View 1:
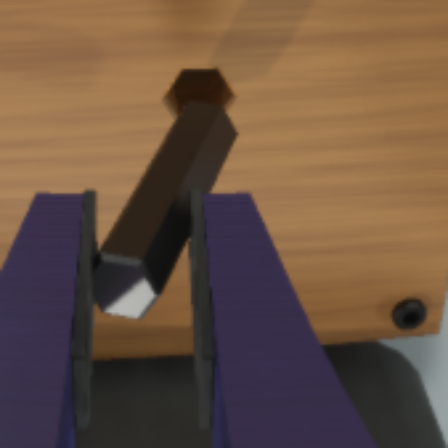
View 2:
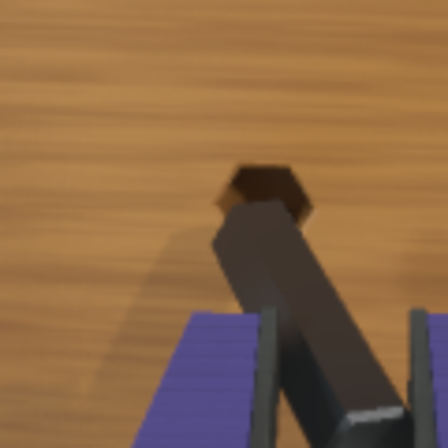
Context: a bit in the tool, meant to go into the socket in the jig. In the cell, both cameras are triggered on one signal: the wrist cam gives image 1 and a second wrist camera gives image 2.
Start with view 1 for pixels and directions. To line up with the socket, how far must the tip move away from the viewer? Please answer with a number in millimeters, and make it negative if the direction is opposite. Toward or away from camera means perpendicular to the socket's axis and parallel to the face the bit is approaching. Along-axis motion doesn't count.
0
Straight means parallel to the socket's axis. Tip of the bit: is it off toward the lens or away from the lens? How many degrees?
Away from the lens, 10°
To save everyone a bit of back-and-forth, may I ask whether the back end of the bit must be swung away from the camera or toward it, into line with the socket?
Away
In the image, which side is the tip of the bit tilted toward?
Right
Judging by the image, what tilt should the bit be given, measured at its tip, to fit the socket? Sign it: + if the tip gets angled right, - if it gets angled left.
-20°
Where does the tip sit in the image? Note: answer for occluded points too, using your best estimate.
[205, 127]
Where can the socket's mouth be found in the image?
[199, 97]
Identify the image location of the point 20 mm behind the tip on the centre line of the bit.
[158, 217]
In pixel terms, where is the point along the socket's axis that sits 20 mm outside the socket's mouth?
[225, 195]
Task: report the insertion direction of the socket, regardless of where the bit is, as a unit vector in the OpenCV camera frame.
[-0.09, -0.47, 0.88]
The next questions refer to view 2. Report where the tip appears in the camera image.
[255, 237]
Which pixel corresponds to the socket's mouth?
[264, 208]
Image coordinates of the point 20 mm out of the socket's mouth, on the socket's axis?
[227, 307]
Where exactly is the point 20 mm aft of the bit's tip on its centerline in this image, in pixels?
[322, 359]
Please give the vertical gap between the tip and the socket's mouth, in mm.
7
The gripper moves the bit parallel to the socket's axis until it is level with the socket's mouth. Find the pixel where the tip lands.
[266, 207]
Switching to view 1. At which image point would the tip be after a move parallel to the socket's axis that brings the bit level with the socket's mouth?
[198, 97]
